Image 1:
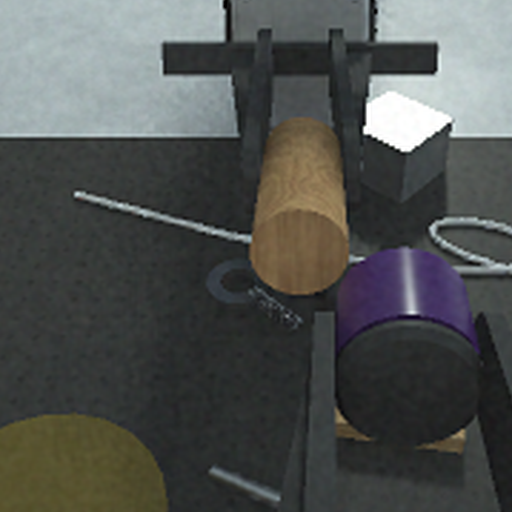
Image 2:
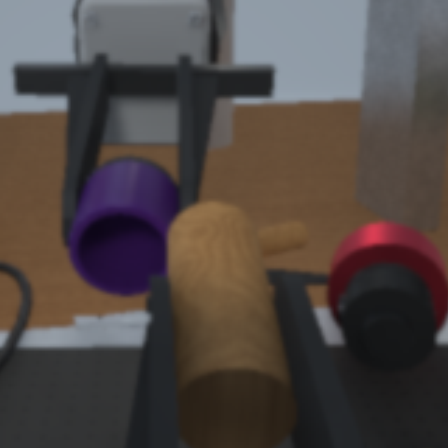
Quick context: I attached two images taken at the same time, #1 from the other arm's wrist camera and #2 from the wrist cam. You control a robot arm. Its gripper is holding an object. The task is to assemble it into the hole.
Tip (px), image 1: [299, 253]
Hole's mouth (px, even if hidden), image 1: [401, 303]
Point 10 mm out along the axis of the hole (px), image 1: [399, 273]
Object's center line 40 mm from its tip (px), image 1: [302, 163]
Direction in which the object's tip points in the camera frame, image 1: [0.02, 0.45, -0.89]
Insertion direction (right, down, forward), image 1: [-0.04, 0.45, -0.89]
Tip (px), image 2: [212, 241]
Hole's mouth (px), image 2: [122, 252]
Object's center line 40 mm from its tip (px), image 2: [230, 384]
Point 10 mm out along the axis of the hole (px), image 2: [117, 280]
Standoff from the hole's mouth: 4.9 mm
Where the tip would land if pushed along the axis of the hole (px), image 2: [212, 228]
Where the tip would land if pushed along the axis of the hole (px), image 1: [297, 267]

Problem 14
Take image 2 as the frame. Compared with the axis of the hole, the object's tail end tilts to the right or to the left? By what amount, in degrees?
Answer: Right, 3°

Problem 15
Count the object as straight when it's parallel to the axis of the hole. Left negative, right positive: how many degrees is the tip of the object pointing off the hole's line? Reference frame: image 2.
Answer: -3°

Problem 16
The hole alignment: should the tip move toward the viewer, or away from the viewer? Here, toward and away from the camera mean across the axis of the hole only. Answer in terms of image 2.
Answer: Away

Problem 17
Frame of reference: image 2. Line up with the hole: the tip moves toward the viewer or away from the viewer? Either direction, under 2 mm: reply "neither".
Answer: Away

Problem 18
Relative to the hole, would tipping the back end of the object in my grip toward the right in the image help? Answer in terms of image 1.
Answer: Yes

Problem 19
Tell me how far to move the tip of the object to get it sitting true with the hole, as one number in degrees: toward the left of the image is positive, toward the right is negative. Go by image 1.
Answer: 3°

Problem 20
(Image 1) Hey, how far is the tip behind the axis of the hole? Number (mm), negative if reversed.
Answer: -6.9
